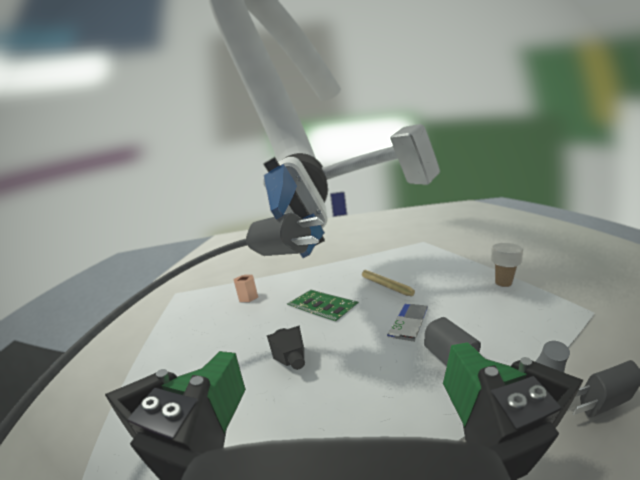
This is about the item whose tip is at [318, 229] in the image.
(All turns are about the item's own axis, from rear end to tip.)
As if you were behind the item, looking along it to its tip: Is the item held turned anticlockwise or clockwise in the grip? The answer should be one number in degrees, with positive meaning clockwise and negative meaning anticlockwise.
23.2

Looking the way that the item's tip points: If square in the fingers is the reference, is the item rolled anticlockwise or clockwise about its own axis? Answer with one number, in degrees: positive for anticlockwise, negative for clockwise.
-23.2

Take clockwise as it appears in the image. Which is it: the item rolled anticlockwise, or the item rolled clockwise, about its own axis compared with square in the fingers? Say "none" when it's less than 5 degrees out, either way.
Anticlockwise

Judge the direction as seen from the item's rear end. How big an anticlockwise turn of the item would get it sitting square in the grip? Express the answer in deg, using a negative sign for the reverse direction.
23.2
